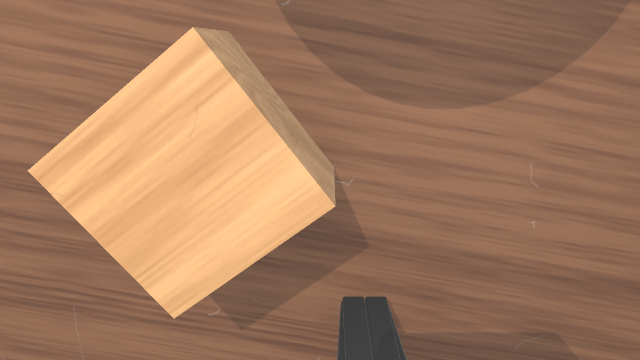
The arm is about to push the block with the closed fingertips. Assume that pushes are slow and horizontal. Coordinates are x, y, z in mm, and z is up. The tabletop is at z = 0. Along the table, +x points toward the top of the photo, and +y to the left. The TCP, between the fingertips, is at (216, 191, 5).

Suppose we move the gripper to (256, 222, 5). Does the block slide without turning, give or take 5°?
Yes

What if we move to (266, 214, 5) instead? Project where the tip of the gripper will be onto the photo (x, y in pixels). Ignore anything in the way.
(282, 168)
